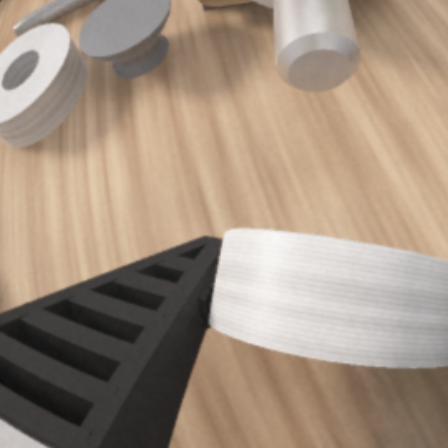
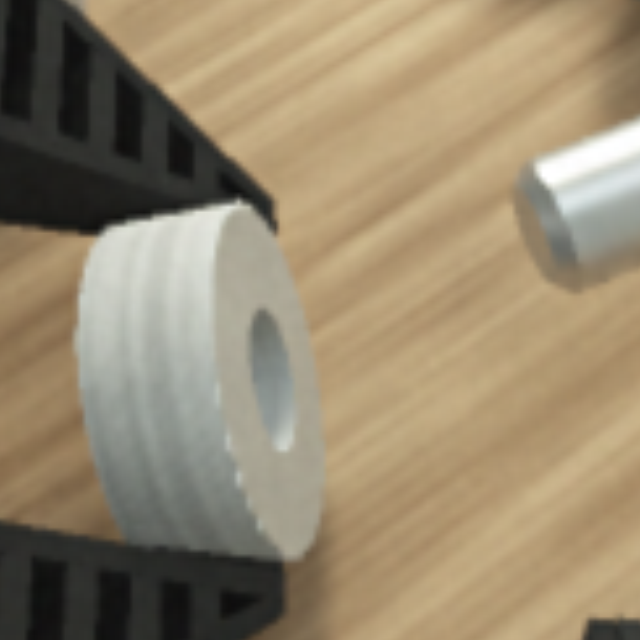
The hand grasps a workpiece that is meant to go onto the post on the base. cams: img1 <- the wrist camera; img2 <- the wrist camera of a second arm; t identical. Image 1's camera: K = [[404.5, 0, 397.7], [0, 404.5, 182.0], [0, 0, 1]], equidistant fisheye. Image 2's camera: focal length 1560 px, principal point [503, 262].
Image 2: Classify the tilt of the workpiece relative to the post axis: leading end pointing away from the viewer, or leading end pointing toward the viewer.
toward

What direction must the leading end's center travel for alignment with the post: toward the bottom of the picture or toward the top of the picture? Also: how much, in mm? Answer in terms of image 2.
4.0 mm up

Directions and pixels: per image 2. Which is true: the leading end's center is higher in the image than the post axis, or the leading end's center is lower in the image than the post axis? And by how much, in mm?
4.0 mm lower

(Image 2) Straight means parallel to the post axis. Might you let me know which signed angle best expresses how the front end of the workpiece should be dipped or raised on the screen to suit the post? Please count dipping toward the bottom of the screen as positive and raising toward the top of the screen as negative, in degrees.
-12°

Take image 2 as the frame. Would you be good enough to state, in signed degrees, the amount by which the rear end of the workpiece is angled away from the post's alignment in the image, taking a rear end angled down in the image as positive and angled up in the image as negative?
-12°

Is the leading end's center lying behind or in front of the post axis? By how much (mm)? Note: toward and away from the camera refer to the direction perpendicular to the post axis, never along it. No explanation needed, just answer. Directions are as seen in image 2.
7.5 mm behind

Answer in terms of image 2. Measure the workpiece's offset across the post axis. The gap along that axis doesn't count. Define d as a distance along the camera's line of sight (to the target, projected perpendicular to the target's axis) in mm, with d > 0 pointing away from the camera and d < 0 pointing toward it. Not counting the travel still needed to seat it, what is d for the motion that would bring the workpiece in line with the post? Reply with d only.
-7.5
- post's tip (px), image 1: [320, 71]
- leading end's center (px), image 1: [346, 257]
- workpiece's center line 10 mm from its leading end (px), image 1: [337, 320]
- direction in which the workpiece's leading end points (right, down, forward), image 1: [0.13, -0.94, 0.30]
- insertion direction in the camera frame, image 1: [-0.22, -0.89, 0.40]
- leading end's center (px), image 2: [273, 378]
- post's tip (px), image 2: [533, 234]
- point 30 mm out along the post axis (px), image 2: [268, 340]
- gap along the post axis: 30.8 mm
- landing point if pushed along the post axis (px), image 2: [533, 274]
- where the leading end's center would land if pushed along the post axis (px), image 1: [320, 101]
